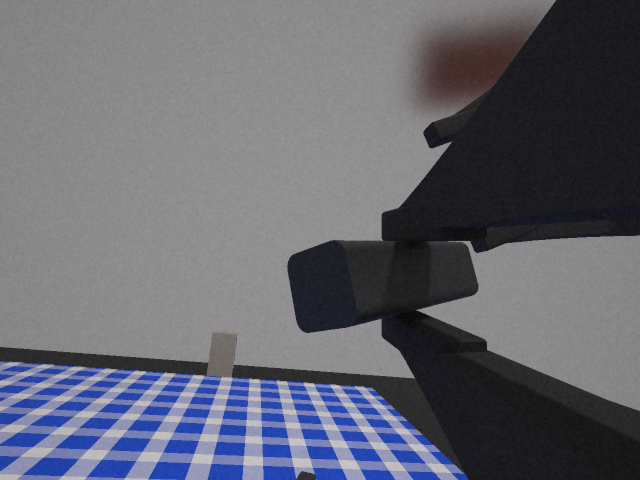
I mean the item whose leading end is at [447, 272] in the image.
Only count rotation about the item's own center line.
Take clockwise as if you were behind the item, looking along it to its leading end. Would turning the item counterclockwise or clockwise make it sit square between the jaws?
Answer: clockwise
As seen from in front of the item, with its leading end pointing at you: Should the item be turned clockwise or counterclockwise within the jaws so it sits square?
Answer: counterclockwise
